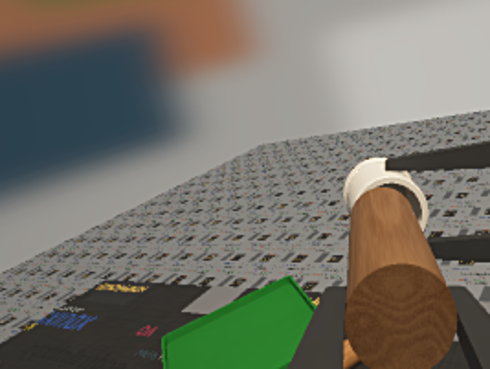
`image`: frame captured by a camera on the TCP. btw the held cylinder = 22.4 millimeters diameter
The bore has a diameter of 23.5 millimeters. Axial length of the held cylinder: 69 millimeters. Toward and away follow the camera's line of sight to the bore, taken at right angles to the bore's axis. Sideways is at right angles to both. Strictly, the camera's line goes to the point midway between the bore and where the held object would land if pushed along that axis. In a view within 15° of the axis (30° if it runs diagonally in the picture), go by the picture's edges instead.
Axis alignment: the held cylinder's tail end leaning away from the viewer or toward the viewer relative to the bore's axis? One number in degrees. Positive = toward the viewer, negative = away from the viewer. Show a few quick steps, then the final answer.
Tip at [382, 219]
50 mm back along its center line: [393, 279]
If it were straight, that would be at [410, 279]
The difference has a component of 7.7 px toward the viewer
At about 4.08 px/mm, that's 7.7 / 4.08 = 1.9 mm
Its tail end leans asin(1.9 / 50) = 2° that way, so its tip points away from the viewer
Answer: 2
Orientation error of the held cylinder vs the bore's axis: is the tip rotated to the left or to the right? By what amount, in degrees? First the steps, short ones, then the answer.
Tip at [382, 219]
50 mm back along its center line: [393, 279]
If it were straight, that would be at [410, 279]
The difference has a component of 15.2 px to the left
At about 4.2 px/mm, that's 15.2 / 4.2 = 3.6 mm
Its tail end leans asin(3.6 / 50) = 4° that way, so its tip points to the right
Answer: 4° right
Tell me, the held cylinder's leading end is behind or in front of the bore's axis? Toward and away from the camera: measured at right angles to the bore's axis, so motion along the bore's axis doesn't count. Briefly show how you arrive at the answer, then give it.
Tip at [382, 219], bore at [390, 214]
Gap along the axis ≈ 7.9 mm
Pushed straight in, it lands at [379, 213]
Its miss has a component of 7.3 px toward the viewer
Scale that way ≈ 2.69 px/mm
Offset = 7.3 / 2.69 = 2.7 mm
Answer: in front
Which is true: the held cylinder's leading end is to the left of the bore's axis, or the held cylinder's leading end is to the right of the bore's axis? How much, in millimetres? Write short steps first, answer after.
Tip at [382, 219], bore at [390, 214]
Gap along the axis ≈ 7.9 mm
Pushed straight in, it lands at [379, 213]
Its miss has a component of 9.7 px to the left
Scale that way ≈ 2.74 px/mm
Offset = 9.7 / 2.74 = 3.5 mm
Answer: 3.5 mm left
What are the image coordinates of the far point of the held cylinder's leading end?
[396, 247]
